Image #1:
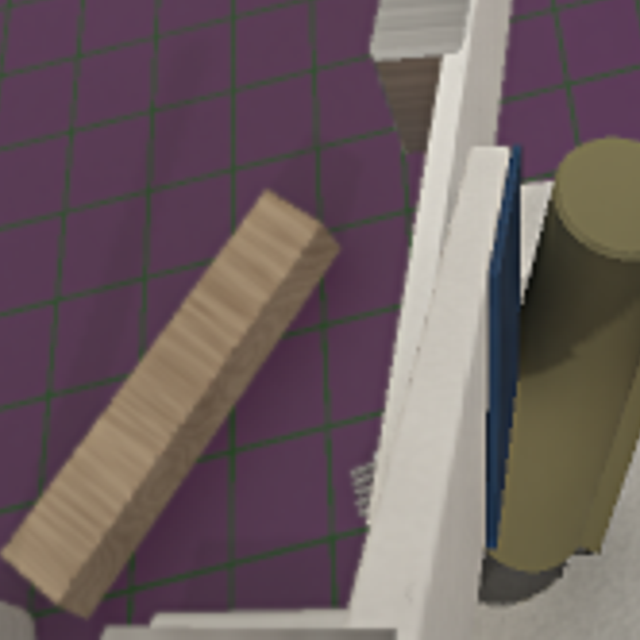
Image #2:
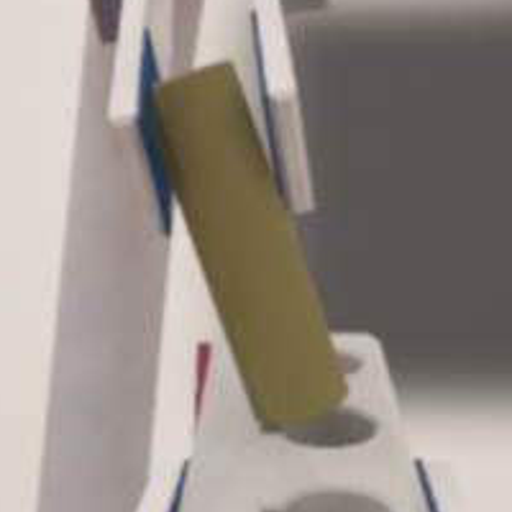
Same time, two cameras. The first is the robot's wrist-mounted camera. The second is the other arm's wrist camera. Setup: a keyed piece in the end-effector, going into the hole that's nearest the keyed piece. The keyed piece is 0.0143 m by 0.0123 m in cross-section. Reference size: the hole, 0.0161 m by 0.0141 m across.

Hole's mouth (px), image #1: (510, 530)
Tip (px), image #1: (528, 510)
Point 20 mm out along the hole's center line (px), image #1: (474, 403)
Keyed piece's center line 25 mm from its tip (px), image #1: (570, 369)
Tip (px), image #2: (310, 406)
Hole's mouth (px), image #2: (327, 424)
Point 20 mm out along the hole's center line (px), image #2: (327, 289)
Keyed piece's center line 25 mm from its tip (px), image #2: (252, 244)
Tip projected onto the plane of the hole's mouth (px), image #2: (310, 425)
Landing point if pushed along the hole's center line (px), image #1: (533, 527)

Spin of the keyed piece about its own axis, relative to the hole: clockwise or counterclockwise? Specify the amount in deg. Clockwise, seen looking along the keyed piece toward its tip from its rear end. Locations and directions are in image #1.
15° clockwise

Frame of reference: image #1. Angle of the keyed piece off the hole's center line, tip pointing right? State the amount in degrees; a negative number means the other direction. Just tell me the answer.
-17

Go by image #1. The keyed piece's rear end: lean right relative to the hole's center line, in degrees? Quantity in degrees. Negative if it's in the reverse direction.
17

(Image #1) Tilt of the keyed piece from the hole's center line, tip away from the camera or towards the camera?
Away

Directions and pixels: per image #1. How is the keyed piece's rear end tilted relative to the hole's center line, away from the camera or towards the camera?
Towards

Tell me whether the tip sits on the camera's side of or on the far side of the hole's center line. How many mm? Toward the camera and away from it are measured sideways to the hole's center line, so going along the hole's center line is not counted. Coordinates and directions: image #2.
0 mm
